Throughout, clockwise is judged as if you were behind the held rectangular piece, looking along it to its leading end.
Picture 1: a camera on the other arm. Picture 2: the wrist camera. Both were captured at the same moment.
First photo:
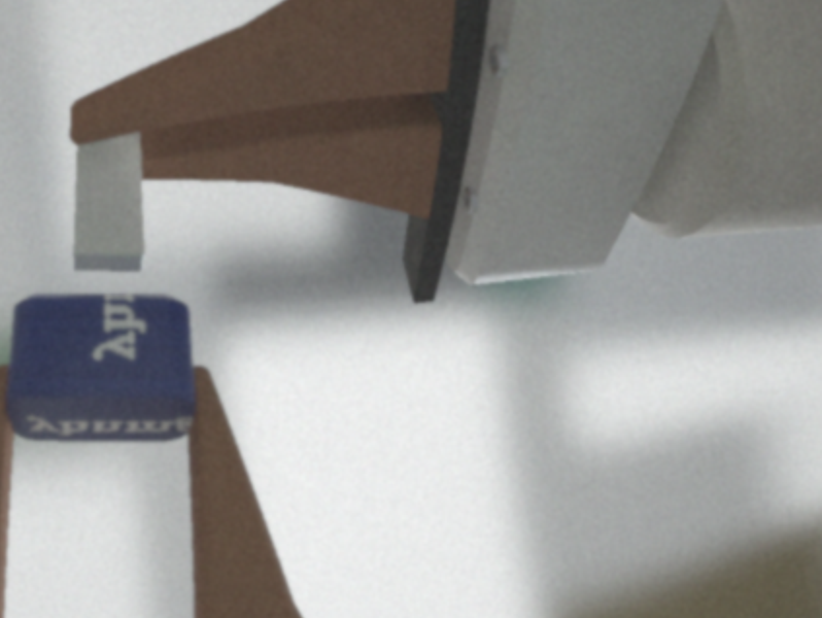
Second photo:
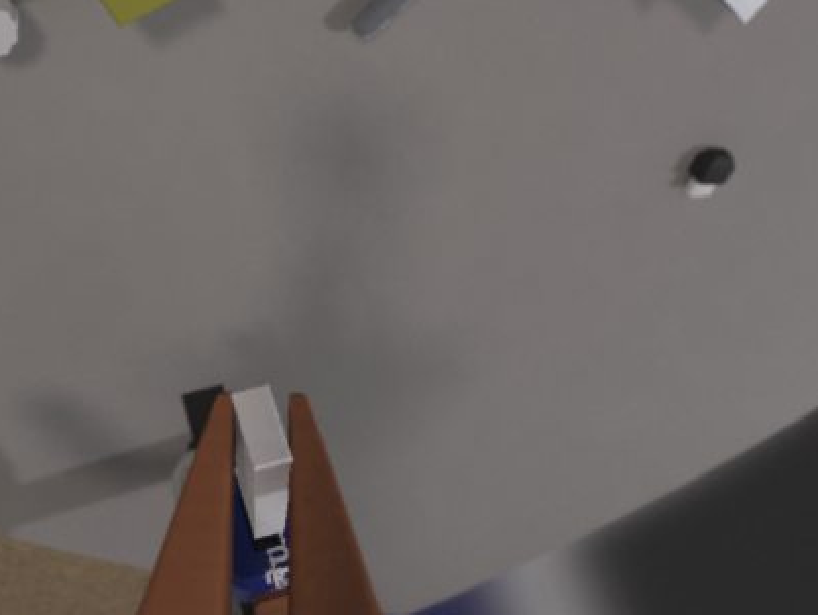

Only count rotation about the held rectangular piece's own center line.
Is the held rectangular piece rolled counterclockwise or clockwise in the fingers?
counterclockwise
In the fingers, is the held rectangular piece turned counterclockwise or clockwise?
counterclockwise
